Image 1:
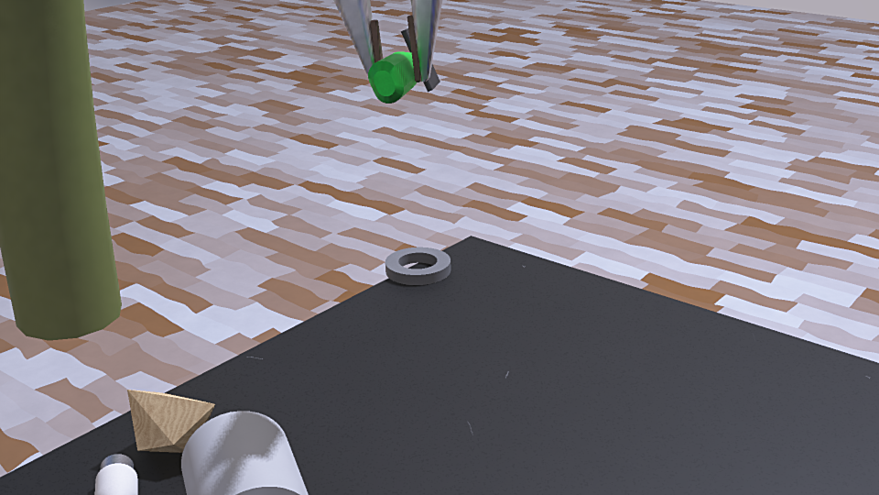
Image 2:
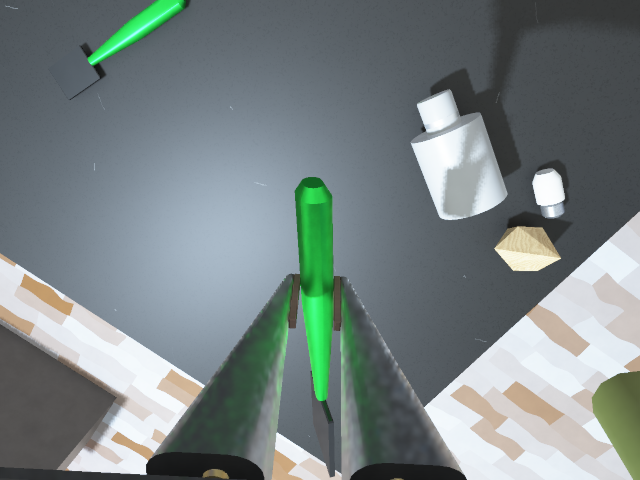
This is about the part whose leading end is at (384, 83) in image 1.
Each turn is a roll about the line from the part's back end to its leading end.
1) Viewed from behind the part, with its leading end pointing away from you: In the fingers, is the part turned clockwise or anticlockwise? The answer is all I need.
clockwise
